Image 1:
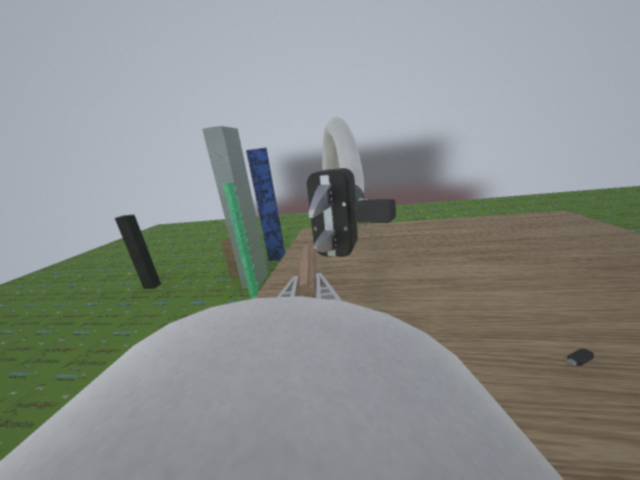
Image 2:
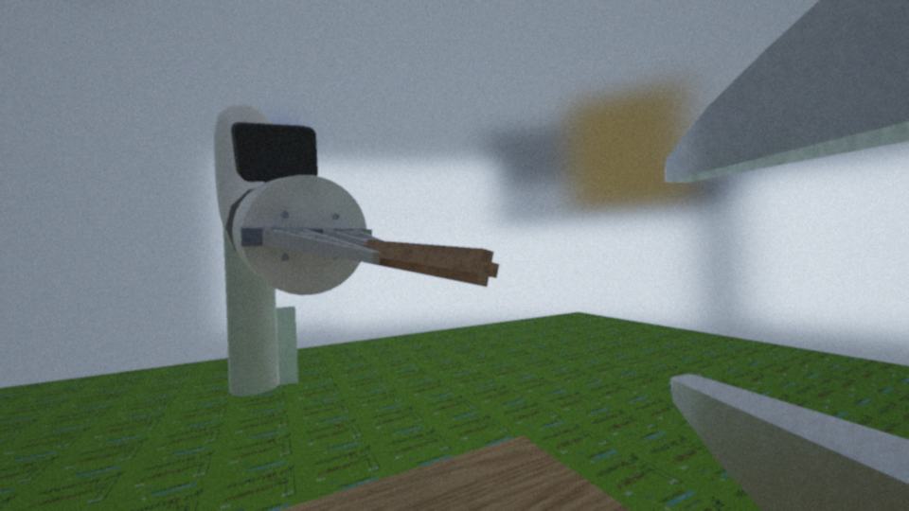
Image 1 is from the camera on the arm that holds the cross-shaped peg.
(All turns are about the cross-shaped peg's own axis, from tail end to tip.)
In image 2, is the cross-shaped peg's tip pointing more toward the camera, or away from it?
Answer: toward
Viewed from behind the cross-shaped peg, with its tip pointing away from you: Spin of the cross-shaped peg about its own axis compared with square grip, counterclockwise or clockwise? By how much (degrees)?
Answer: 13 deg counterclockwise
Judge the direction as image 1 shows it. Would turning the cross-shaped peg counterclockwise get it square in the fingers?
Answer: no
